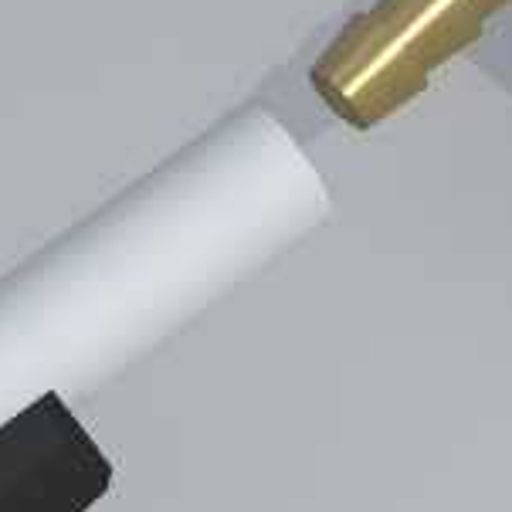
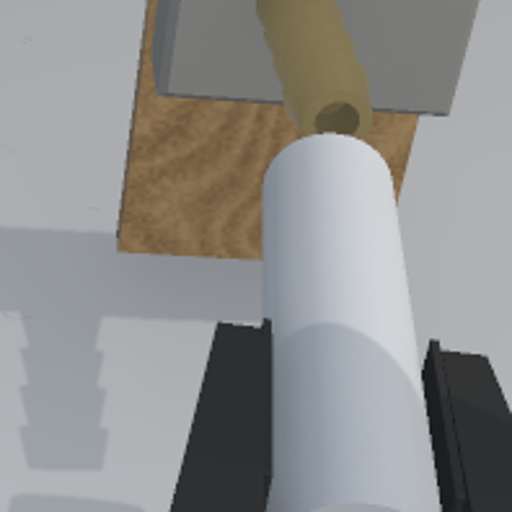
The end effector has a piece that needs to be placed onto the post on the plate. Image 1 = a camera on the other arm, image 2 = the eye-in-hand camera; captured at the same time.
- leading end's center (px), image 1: [294, 155]
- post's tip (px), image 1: [337, 100]
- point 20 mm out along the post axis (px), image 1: [150, 278]
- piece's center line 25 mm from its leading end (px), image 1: [34, 346]
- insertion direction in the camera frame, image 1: [0.68, -0.69, 0.25]
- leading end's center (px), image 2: [327, 188]
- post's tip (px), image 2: [337, 121]
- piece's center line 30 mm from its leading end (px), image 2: [343, 411]
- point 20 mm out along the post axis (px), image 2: [383, 250]
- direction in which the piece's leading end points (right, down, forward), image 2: [0.07, -0.53, 0.85]
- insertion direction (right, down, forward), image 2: [-0.06, -0.54, 0.84]
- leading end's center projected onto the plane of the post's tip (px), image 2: [318, 160]
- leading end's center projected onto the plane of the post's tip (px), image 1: [335, 116]
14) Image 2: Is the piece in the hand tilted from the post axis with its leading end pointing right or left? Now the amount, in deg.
right, 7.0°
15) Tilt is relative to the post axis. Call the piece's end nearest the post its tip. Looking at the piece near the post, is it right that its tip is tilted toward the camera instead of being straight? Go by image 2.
No
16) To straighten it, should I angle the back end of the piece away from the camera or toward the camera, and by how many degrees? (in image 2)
Away from the camera, 3.7 degrees
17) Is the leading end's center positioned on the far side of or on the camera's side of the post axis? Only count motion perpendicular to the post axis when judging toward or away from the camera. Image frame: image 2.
far side
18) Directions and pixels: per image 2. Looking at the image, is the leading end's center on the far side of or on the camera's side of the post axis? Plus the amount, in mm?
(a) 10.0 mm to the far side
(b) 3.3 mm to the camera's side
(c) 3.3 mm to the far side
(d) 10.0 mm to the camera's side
c
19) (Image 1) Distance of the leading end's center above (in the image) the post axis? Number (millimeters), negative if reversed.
-0.8
